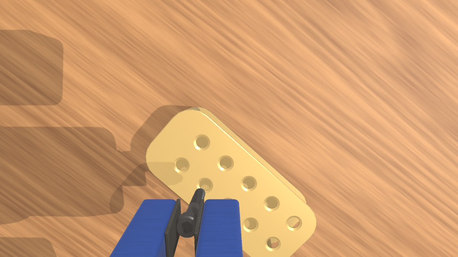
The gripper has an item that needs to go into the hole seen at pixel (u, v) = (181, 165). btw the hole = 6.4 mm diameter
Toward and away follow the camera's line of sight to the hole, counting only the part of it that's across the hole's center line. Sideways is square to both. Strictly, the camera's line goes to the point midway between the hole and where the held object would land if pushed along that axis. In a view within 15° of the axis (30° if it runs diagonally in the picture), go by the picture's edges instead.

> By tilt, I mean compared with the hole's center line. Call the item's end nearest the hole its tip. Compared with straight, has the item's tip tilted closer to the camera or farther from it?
Farther from the camera.

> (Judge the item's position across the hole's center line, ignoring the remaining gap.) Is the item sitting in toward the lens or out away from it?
out

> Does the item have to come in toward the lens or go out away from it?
in

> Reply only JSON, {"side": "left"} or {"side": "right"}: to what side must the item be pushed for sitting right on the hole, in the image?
{"side": "left"}

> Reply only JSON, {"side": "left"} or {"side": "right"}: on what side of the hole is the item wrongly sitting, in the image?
{"side": "right"}
